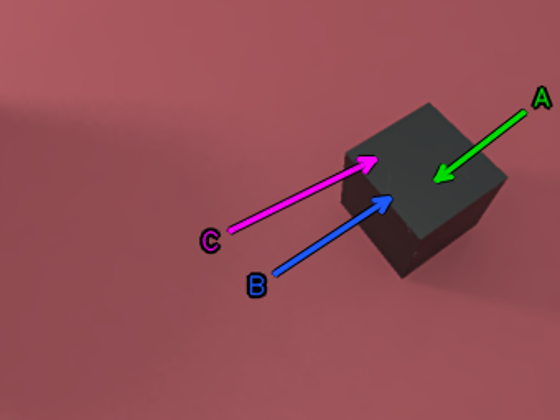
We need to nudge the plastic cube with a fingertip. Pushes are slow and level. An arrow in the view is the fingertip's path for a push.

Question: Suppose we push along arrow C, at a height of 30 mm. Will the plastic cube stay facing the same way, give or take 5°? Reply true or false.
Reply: false
